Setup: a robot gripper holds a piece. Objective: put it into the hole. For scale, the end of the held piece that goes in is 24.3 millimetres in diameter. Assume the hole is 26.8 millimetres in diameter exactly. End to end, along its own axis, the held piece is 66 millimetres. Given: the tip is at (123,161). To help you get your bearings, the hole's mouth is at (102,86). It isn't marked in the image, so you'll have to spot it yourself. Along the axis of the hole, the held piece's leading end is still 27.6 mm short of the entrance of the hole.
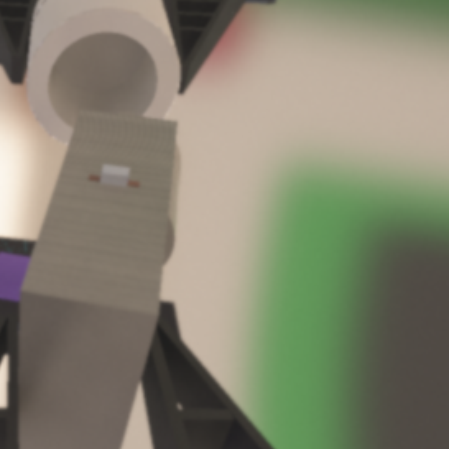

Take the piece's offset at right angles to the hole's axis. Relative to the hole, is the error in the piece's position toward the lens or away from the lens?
Away from the lens
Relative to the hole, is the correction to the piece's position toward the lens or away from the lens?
Toward the lens
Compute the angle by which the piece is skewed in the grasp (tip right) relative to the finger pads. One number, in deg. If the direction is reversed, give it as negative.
+14
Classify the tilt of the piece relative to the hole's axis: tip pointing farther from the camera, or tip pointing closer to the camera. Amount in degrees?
3 degrees farther
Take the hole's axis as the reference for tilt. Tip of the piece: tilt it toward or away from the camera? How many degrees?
Toward, 3°
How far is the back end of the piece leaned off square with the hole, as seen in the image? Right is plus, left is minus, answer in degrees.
-10°
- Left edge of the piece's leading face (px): (71,163)
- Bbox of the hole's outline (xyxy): [48, 32, 157, 134]
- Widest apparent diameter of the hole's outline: 111 px
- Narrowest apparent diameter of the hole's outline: 100 px
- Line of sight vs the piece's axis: 33 degrees
